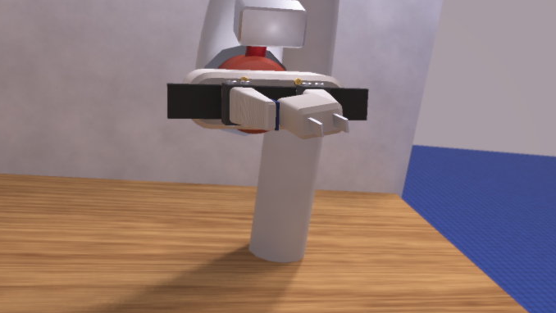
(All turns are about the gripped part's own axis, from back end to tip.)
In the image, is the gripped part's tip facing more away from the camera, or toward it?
toward
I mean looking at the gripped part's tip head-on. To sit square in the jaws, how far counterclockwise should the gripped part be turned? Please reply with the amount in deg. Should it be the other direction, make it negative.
-9
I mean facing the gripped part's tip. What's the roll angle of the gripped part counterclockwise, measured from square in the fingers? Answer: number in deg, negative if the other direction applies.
9
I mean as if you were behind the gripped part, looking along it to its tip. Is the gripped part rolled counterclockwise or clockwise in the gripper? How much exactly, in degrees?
9° clockwise
